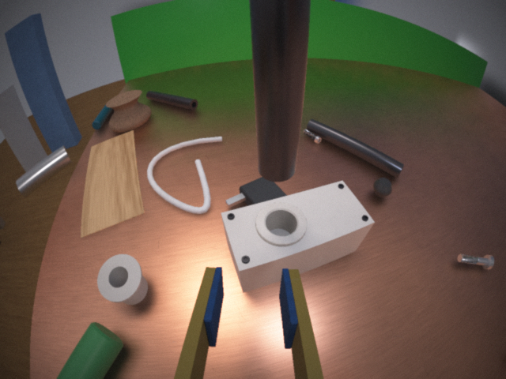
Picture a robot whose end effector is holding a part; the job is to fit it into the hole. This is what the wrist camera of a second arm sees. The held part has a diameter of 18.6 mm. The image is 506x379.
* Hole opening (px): x=281, y=221
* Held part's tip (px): x=276, y=167
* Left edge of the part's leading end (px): x=258, y=166
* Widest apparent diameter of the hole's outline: 32 px
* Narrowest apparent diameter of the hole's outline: 26 px
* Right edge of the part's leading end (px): x=295, y=169
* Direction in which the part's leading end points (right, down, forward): [0.05, 0.62, 0.79]
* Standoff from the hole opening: 4.3 cm
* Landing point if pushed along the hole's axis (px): x=272, y=219
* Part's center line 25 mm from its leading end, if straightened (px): x=279, y=123

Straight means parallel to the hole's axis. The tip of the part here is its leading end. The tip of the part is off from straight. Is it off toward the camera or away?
away

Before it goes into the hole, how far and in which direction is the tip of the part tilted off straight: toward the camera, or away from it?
6.0° away from the camera

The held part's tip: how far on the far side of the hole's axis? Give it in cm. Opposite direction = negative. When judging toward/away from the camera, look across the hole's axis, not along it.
0.1

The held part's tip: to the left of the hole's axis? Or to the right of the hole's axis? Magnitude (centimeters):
Left, 0.6 cm

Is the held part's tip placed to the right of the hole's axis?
No

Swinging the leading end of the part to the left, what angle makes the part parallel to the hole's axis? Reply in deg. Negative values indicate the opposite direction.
1.0

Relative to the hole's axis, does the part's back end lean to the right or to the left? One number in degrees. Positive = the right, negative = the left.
-1.0
